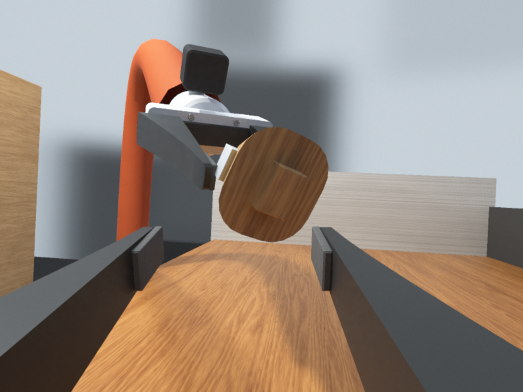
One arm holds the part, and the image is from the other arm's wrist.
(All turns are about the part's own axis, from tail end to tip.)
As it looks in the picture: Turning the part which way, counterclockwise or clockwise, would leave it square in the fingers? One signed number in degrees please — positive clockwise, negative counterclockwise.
-17
